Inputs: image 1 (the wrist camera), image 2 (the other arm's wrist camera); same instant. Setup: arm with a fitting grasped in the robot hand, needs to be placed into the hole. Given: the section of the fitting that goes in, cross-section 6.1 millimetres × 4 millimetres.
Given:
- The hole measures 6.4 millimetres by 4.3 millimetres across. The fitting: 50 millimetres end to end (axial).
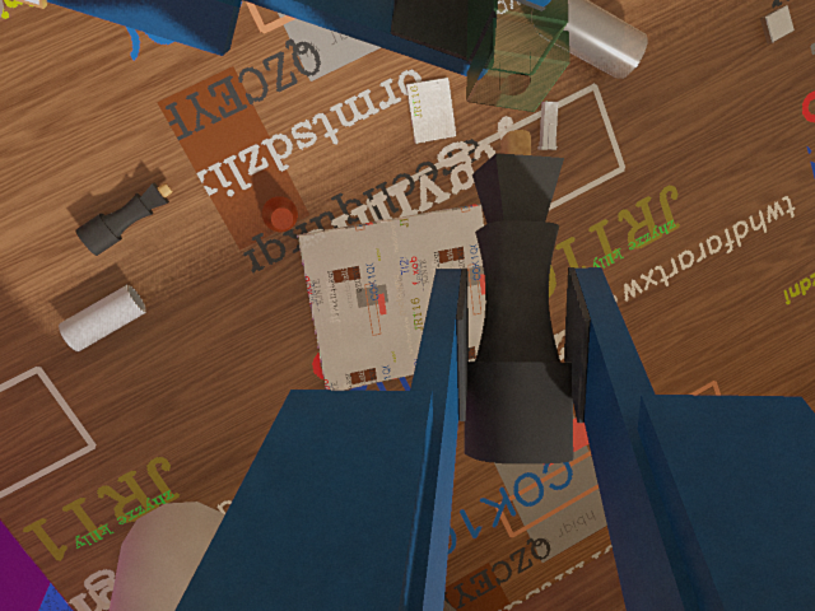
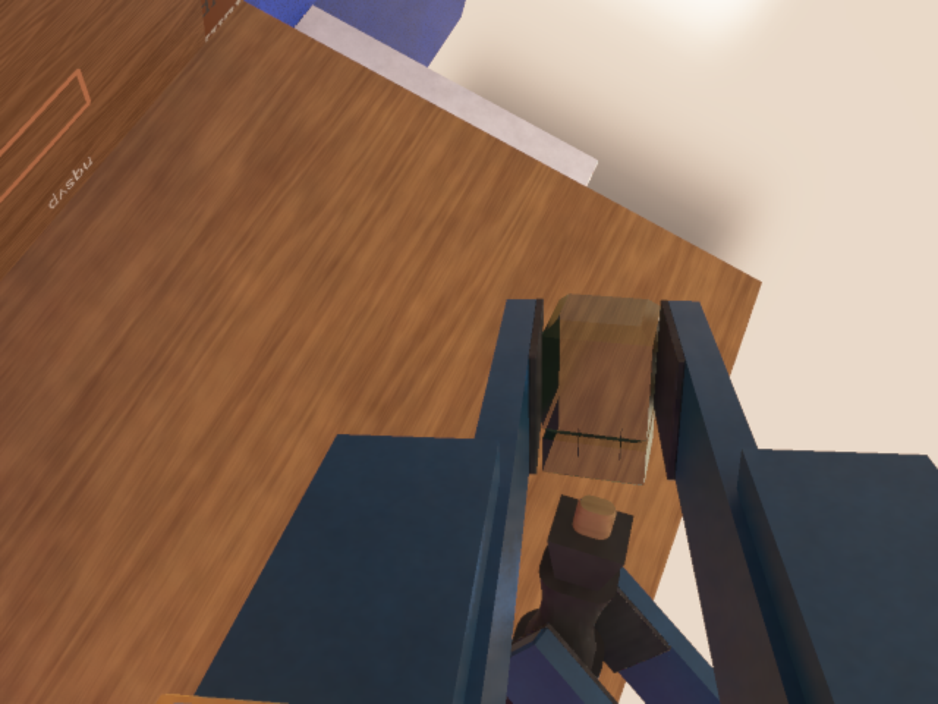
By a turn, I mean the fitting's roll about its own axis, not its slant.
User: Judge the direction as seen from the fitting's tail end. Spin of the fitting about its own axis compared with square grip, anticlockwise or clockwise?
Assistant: Clockwise
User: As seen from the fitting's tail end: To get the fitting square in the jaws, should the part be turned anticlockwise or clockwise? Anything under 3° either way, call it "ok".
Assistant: Anticlockwise
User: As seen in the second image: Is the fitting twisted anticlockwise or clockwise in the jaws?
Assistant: Anticlockwise
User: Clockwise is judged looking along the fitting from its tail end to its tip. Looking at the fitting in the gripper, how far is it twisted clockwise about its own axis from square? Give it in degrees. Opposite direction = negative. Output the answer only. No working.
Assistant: 18
